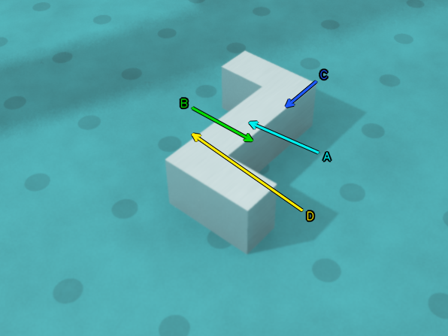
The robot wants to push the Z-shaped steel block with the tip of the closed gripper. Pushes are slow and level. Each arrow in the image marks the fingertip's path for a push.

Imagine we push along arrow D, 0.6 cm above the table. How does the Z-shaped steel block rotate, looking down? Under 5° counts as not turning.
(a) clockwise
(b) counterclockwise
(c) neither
a
